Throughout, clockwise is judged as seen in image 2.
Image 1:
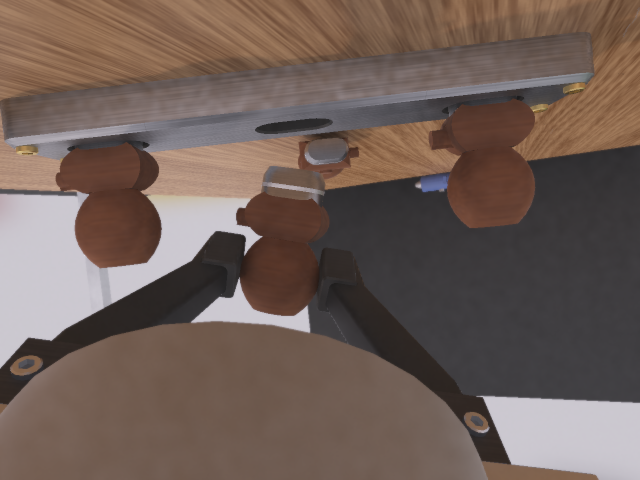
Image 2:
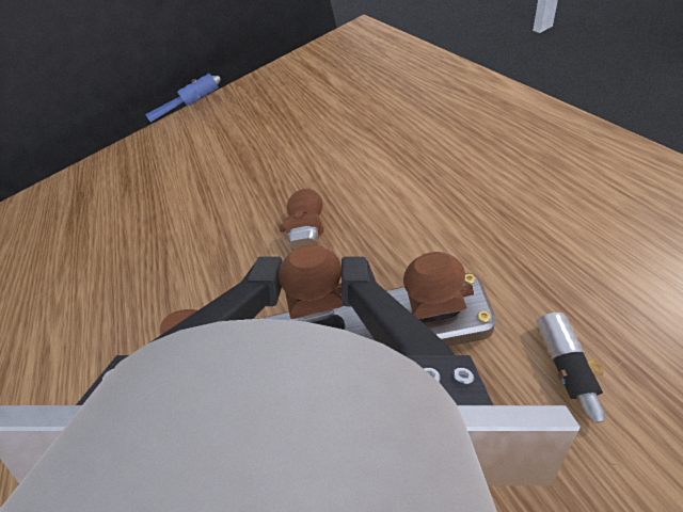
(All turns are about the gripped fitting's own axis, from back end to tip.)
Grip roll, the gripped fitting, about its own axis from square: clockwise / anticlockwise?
Anticlockwise

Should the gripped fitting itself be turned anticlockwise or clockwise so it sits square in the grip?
Clockwise
